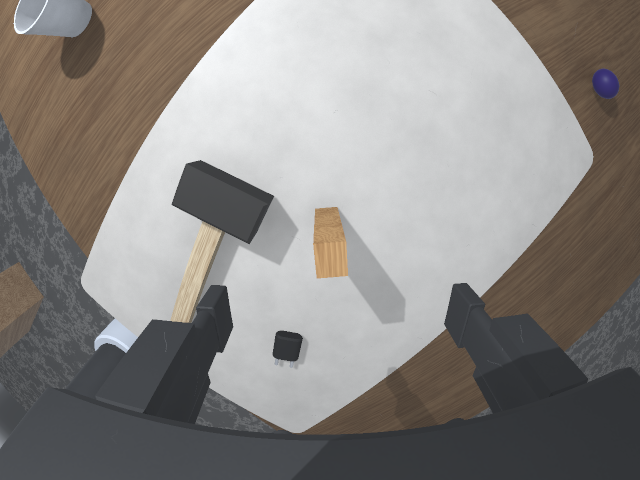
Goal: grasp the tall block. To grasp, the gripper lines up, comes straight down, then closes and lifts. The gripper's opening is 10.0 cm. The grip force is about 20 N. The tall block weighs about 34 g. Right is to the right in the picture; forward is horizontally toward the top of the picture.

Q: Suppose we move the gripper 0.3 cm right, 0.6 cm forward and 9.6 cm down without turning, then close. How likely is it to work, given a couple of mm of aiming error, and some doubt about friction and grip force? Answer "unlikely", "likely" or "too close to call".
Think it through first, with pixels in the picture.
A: Open fingertips: (268, 229) and (403, 229)
Their height above the table: 7.8 cm
Way in: clear.
The fingers overlap it by 2.2 cm from their tips.
Width at the pads: 2.2 cm
Once gripped, the pads press on it head-on.
Weight: about 34 g
Center of mass: (328, 236), 1.1 cm horizontally from the middle of where it's gripped
The pads can hold that.
Answer: likely
